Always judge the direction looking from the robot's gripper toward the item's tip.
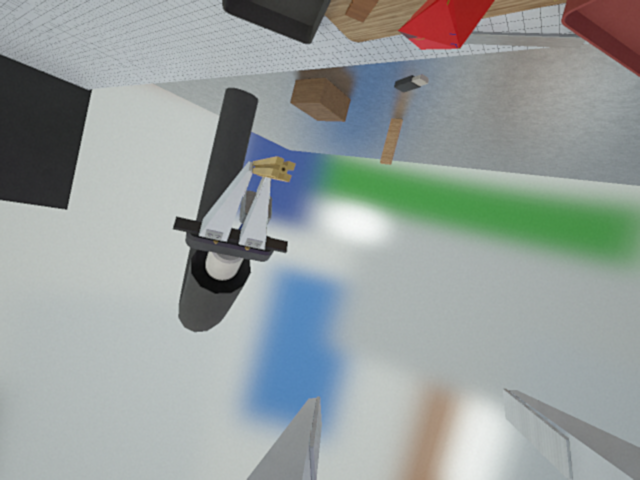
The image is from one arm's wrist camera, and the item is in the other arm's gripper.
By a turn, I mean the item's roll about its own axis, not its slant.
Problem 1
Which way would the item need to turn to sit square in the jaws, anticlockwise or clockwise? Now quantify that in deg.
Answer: 5 deg clockwise
